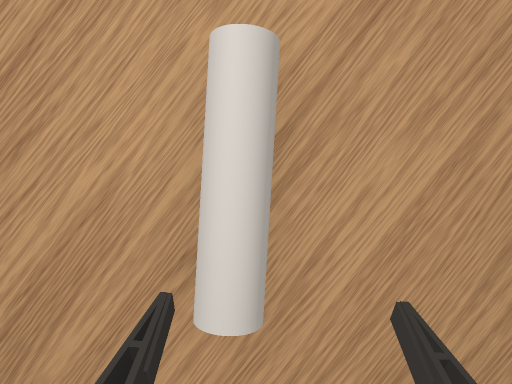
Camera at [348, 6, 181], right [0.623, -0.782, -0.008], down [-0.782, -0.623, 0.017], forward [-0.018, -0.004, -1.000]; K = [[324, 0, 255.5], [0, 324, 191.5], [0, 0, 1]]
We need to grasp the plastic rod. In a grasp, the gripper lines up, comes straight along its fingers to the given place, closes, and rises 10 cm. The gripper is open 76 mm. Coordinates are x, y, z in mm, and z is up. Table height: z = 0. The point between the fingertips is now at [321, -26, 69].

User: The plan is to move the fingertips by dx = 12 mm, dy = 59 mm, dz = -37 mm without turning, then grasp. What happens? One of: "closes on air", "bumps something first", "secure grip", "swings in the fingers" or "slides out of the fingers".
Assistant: slides out of the fingers

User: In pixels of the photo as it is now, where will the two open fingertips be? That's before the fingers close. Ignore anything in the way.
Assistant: [110, 173] and [275, 179]

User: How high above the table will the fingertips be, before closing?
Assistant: 32 mm

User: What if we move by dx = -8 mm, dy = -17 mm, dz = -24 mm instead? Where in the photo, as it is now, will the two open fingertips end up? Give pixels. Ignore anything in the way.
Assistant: [207, 321] and [387, 328]

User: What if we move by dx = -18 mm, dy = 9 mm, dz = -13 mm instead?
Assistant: [135, 310] and [331, 318]

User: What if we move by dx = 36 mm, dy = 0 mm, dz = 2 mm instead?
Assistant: [237, 222] and [460, 230]

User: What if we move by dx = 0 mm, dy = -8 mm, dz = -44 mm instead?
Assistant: [209, 279] and [367, 285]
